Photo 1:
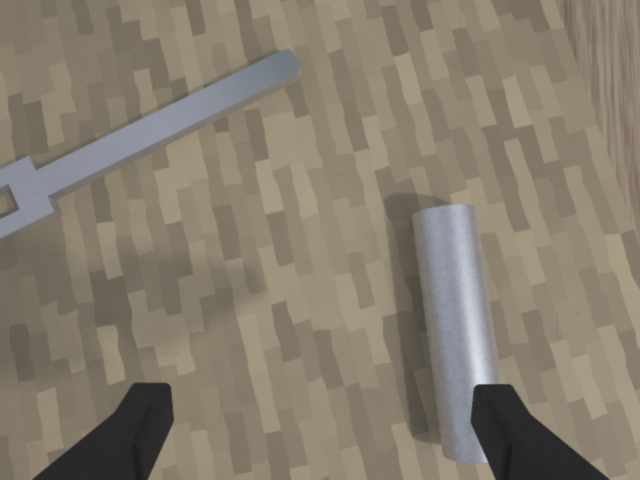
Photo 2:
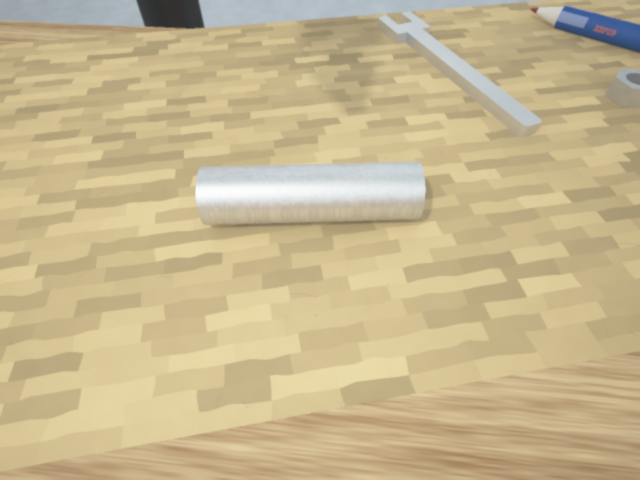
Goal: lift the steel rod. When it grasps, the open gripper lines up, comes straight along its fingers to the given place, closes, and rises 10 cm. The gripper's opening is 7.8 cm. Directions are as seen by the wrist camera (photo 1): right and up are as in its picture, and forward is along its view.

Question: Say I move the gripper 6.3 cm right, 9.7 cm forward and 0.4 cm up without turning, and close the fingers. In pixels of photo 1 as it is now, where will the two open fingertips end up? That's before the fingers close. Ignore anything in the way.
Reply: (373, 327) and (547, 327)

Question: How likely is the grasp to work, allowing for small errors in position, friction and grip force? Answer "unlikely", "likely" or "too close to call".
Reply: likely

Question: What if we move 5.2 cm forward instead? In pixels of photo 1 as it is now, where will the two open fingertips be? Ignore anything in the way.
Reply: (213, 357) and (429, 358)

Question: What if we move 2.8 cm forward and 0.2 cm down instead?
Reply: (198, 381) and (445, 382)
